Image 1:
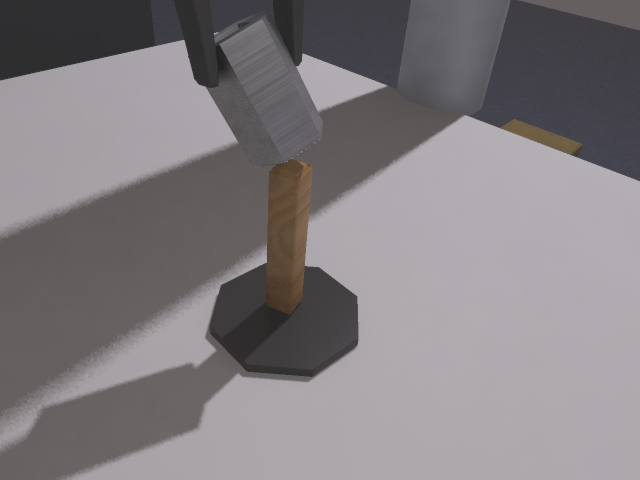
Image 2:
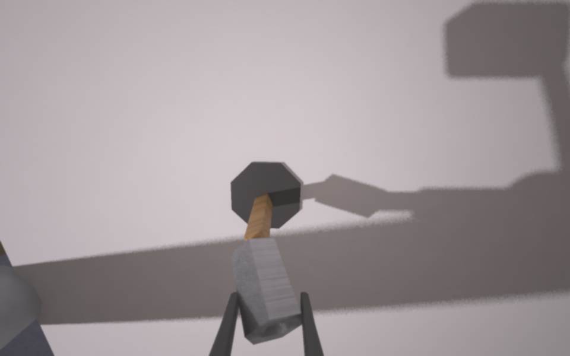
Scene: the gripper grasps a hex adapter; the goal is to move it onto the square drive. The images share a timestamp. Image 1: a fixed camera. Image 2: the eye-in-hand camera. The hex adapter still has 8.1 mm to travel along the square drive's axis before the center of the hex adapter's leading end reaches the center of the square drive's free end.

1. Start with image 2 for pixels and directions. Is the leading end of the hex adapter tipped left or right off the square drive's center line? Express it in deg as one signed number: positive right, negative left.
-22
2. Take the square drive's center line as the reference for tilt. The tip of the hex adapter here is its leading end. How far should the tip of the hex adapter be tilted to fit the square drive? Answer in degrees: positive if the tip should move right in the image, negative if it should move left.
+22°
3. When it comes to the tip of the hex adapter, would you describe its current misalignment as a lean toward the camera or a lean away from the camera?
Toward
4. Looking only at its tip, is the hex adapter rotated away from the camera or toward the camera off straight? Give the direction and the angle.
Toward the camera, 21°
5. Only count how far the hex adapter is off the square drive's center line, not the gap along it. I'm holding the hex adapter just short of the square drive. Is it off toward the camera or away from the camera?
It's off away from the camera.
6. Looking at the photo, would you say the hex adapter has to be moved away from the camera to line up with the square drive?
No
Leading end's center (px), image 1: (288, 144)
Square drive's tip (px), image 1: (291, 165)
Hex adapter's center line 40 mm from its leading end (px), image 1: (233, 41)
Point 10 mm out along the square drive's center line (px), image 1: (292, 141)
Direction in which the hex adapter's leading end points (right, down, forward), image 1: [0.43, 0.76, 0.49]
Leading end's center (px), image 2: (255, 252)
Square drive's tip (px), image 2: (256, 242)
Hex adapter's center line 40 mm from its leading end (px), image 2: (274, 322)
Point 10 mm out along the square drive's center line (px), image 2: (254, 251)
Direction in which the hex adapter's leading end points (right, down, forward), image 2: [-0.30, -0.63, 0.72]
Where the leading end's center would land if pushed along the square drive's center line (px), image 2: (257, 244)
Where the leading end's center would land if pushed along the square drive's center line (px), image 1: (287, 164)
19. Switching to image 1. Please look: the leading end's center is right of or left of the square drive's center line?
Left
